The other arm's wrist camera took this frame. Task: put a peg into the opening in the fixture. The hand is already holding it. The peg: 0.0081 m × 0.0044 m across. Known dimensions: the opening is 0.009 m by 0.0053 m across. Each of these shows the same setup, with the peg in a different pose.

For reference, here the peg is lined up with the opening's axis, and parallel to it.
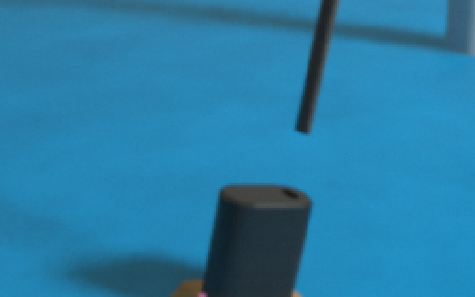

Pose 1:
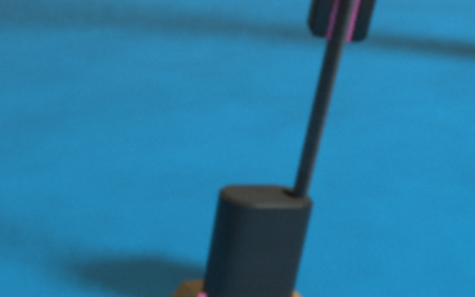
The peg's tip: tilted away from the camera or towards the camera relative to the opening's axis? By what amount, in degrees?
Away, 11°
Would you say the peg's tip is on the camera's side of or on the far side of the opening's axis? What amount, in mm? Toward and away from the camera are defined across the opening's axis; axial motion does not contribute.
Camera's side, 5.1 mm
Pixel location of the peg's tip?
(300, 193)
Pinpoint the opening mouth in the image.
(289, 193)

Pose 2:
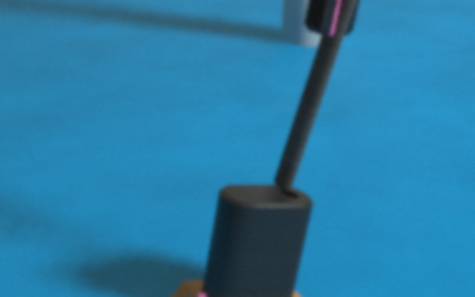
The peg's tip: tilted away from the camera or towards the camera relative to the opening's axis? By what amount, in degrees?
Away, 4°
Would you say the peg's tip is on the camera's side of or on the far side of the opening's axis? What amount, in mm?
Far side, 4.9 mm
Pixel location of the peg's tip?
(282, 185)
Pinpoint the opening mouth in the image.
(289, 193)

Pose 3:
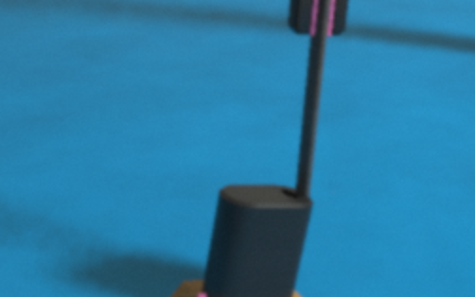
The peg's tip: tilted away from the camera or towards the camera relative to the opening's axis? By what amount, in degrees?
Away, 4°
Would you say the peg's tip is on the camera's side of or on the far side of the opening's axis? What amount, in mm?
Far side, 1.9 mm
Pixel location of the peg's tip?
(302, 193)
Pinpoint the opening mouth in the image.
(289, 193)

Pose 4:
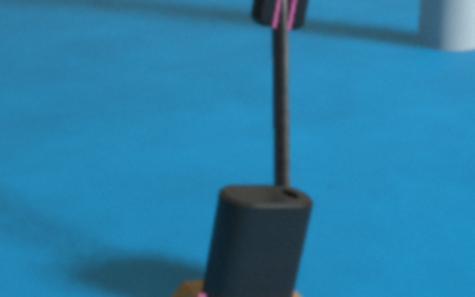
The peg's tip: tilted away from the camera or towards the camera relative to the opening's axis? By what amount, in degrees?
Towards, 18°
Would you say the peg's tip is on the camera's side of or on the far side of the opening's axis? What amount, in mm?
Camera's side, 1.8 mm
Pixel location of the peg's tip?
(281, 186)
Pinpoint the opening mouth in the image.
(289, 193)

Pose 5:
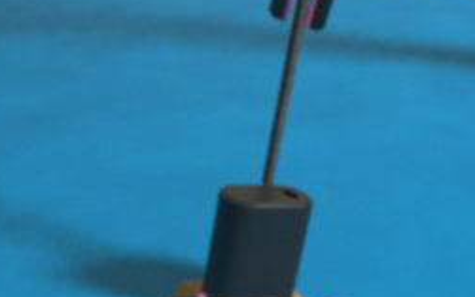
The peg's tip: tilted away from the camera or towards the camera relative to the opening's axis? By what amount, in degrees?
0°
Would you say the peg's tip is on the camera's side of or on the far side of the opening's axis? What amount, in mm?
Far side, 3.7 mm
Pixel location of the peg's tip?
(267, 181)
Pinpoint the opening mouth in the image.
(289, 193)

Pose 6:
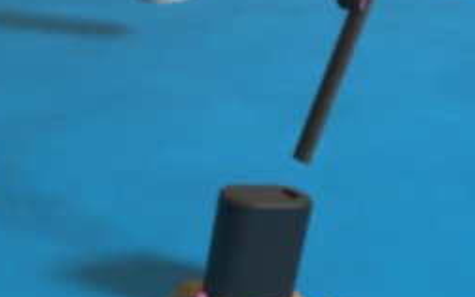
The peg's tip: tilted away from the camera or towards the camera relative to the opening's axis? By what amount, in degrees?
Towards, 8°
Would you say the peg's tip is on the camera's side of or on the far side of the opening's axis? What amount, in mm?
Far side, 5.5 mm
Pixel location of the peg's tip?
(300, 161)
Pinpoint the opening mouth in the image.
(289, 193)

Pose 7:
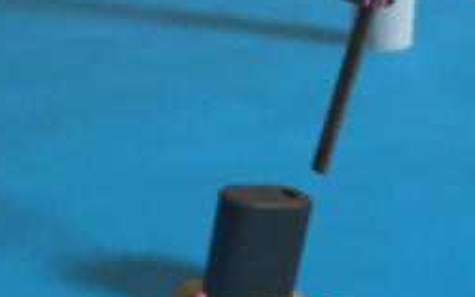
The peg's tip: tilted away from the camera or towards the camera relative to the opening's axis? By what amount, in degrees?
Towards, 3°
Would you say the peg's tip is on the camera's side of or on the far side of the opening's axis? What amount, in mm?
Camera's side, 9.6 mm
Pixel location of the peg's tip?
(318, 171)
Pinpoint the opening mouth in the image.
(289, 193)
